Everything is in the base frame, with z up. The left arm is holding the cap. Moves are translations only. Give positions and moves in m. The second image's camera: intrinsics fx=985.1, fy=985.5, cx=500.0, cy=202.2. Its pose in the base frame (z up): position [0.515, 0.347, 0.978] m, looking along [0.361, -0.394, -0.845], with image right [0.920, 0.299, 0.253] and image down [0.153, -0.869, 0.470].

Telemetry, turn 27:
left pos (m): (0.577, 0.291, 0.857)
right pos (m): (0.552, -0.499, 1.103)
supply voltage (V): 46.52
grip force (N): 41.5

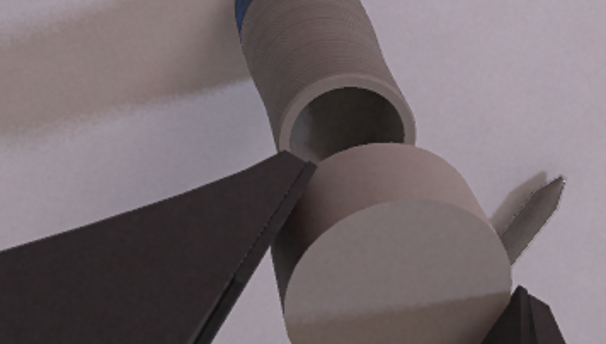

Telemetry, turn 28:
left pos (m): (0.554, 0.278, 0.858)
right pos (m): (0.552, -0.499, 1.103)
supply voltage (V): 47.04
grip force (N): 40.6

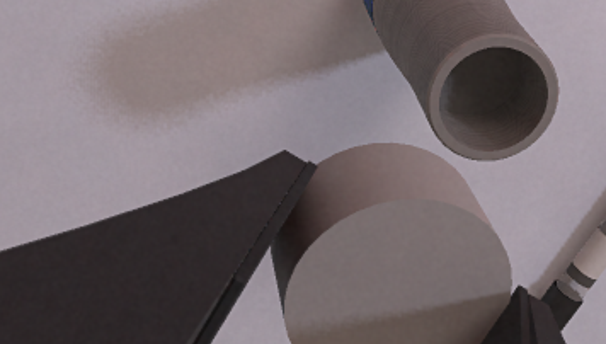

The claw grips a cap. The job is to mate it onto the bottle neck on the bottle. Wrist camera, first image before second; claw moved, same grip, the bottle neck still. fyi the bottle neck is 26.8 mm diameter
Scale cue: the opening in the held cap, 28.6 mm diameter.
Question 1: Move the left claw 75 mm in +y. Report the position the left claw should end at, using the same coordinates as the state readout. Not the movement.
(0.554, 0.353, 0.858)
